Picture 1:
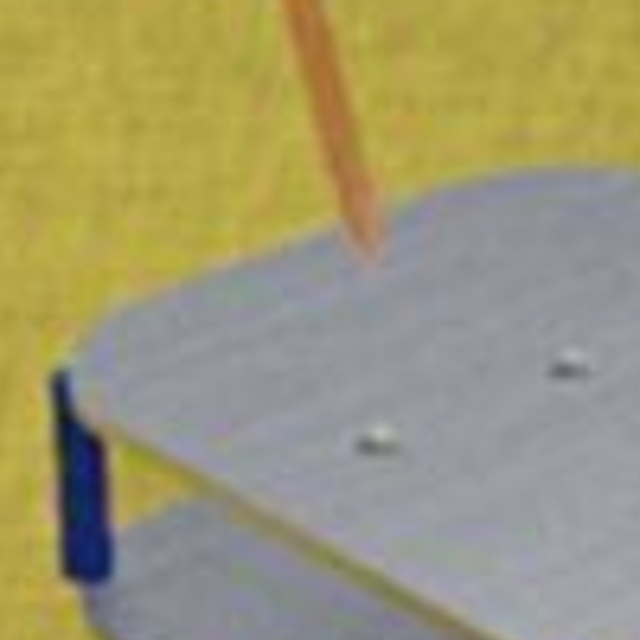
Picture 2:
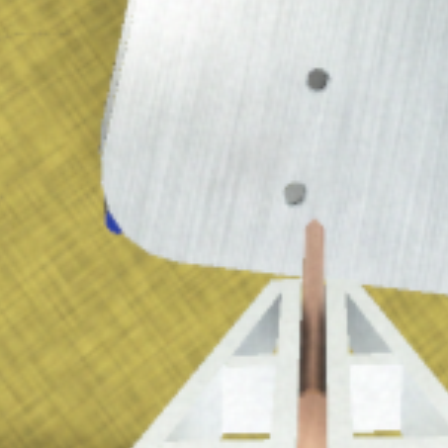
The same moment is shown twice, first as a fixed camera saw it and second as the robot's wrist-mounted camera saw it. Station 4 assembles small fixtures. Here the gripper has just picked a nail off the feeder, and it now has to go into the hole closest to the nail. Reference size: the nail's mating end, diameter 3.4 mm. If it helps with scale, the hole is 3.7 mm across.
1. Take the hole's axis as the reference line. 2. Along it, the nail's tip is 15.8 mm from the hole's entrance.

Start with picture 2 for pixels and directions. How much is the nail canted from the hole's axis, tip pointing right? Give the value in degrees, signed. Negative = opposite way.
12

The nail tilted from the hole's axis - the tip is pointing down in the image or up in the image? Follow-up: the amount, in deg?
5° up

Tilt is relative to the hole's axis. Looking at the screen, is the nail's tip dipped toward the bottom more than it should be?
No

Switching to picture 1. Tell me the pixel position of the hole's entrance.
(377,442)

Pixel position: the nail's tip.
(375,274)

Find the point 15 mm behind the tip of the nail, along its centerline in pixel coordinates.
(332,111)

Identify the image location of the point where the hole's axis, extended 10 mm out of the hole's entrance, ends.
(373,335)

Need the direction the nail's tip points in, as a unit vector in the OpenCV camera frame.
[0.24, 0.93, 0.27]

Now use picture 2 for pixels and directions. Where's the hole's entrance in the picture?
(295,194)

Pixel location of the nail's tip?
(314,219)

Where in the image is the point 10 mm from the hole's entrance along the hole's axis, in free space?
(305,210)

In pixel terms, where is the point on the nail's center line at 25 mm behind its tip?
(313,285)

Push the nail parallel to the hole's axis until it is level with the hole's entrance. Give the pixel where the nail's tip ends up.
(297,194)

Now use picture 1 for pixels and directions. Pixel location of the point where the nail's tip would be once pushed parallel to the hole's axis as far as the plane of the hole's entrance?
(382,443)
